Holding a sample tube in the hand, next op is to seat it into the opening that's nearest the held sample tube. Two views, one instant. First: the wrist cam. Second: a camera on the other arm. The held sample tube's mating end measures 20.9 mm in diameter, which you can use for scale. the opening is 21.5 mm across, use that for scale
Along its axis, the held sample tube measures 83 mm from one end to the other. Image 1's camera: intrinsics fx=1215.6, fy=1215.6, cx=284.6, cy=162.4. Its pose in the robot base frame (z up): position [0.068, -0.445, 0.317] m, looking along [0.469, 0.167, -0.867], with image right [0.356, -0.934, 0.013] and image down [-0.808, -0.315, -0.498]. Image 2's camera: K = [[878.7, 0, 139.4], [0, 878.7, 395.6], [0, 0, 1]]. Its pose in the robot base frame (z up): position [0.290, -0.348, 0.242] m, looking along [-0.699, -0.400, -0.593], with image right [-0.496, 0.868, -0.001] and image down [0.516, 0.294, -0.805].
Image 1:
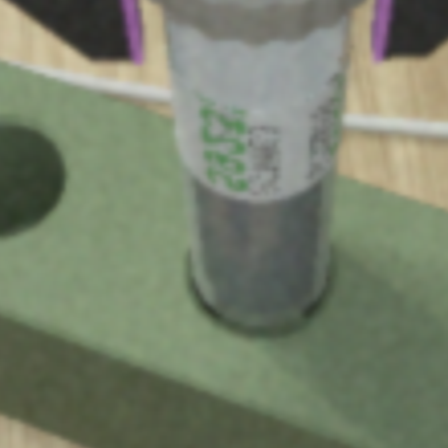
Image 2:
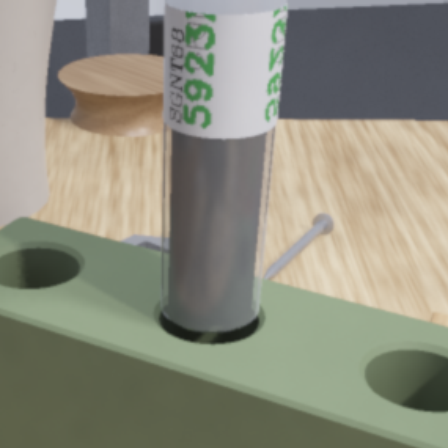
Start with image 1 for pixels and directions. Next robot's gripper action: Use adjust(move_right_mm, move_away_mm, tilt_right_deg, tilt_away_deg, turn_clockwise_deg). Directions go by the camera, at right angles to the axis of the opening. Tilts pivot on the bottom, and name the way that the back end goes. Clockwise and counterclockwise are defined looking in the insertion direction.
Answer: adjust(0.0, 0.0, 0, 0, 0)
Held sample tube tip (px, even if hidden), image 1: x=260, y=265
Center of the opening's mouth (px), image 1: x=260, y=269
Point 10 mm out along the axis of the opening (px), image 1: x=260, y=240
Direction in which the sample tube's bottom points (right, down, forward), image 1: [-0.01, 0.50, 0.87]
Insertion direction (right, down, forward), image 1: [-0.01, 0.50, 0.87]
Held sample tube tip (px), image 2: x=209, y=309
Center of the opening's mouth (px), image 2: x=209, y=314
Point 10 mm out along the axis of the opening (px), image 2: x=211, y=272
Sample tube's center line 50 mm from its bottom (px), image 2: x=222, y=68
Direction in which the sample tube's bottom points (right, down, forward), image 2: [0.00, 0.80, 0.59]
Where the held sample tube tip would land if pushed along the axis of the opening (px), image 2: x=209, y=314
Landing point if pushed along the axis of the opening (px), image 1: x=260, y=269
